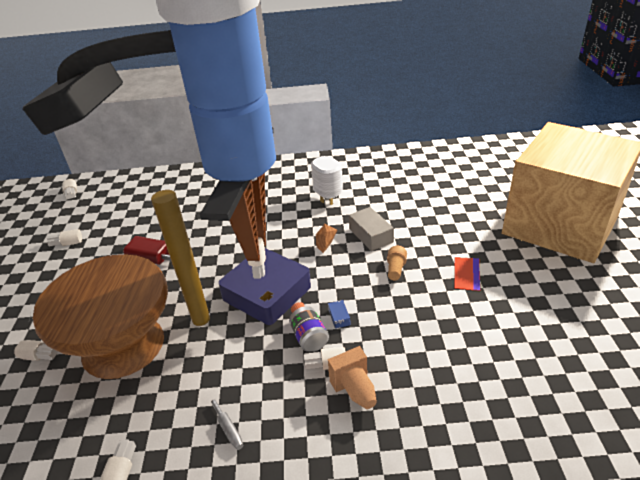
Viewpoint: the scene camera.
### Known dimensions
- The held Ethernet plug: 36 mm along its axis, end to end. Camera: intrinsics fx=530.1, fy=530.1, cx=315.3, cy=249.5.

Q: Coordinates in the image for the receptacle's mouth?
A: x=266, y=296

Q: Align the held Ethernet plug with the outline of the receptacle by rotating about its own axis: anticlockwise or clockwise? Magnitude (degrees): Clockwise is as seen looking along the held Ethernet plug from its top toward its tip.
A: Unclear from this view: probably between 52.0 degrees clockwise and 24.0 degrees clockwise. I'd look again from closer, or from another side.

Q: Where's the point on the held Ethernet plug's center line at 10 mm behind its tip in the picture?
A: x=257, y=265

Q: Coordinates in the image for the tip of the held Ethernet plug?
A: x=258, y=274

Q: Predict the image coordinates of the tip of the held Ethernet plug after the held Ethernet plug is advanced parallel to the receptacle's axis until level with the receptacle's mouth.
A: x=262, y=296

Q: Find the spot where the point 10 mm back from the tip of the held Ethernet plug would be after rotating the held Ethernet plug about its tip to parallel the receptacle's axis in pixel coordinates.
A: x=257, y=266

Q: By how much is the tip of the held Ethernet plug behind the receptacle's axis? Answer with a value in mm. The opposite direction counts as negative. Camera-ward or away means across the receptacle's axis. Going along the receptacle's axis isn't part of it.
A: 1.0
